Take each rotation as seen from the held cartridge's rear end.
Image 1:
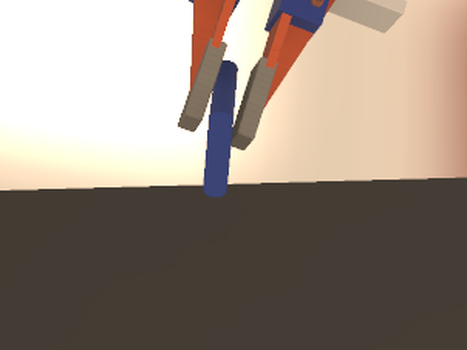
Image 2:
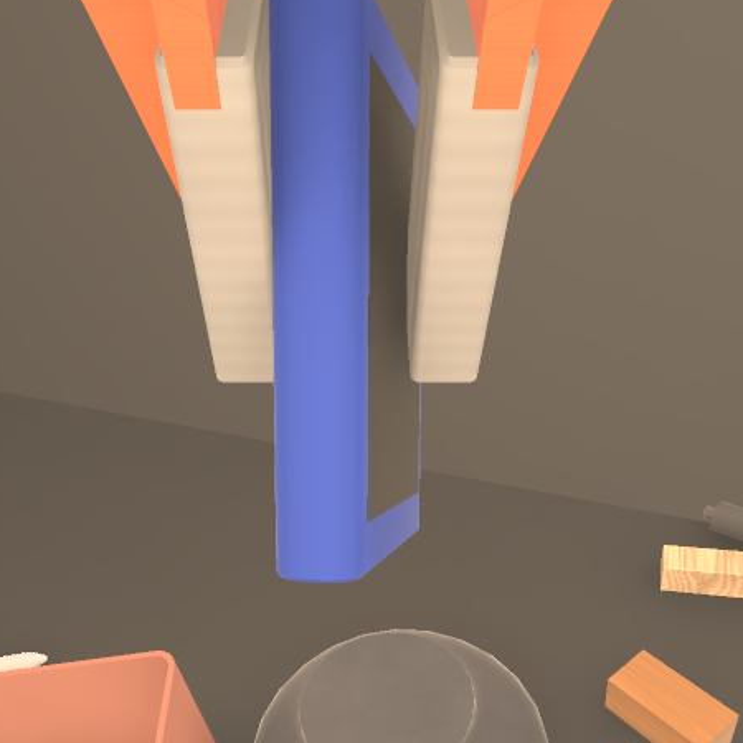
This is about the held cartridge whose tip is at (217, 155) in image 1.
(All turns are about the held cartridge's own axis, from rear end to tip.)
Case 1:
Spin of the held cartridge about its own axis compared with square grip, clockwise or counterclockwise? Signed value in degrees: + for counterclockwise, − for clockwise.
-16.3

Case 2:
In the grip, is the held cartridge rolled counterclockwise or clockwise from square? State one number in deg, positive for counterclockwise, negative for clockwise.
-16.3
